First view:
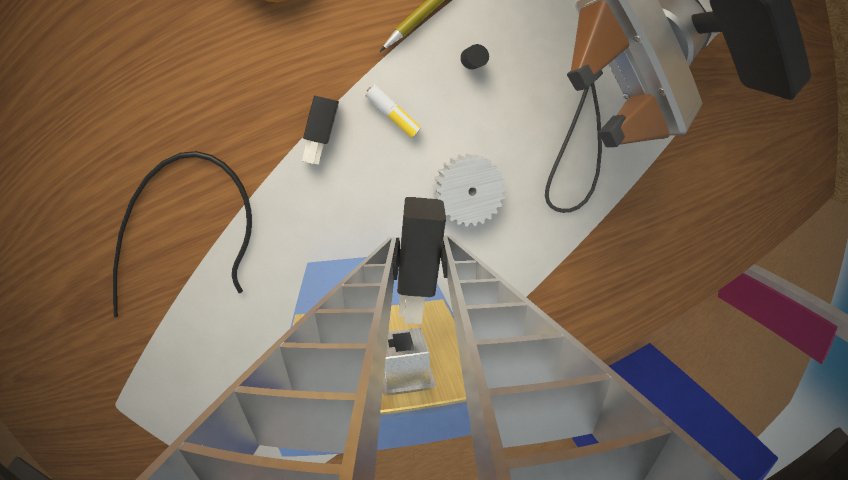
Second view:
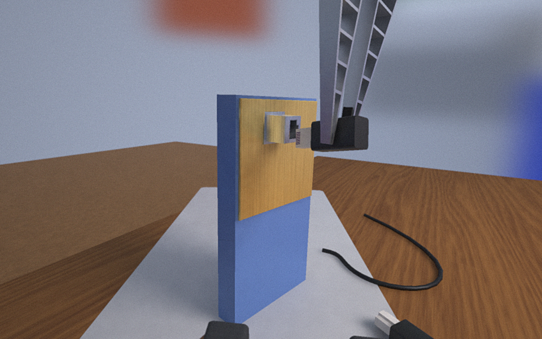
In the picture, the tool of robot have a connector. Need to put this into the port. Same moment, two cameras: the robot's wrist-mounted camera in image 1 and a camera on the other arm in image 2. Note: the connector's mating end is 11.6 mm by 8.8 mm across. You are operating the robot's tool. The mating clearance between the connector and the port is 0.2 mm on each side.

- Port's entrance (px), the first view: (403, 341)
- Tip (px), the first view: (412, 314)
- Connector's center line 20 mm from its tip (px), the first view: (417, 271)
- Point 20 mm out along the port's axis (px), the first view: (399, 296)
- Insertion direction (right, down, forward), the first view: [0.03, 0.94, 0.33]
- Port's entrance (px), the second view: (293, 129)
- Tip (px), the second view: (299, 139)
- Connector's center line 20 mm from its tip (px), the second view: (324, 136)
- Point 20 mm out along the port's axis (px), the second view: (318, 132)
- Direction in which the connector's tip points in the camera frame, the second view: [-0.68, 0.00, 0.74]
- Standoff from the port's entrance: 8.9 mm
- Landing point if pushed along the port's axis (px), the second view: (288, 137)
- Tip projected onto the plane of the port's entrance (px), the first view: (413, 333)
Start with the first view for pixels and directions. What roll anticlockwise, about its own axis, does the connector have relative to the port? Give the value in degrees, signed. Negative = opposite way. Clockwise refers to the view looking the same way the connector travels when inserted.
-10
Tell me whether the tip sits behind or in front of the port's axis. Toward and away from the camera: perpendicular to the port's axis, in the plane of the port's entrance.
Behind
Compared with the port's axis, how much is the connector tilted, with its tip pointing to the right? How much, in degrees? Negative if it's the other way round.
-7
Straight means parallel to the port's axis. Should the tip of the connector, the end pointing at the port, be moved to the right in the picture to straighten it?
Yes
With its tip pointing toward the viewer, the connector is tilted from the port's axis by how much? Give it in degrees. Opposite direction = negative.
-10
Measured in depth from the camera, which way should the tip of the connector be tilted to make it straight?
Toward the camera
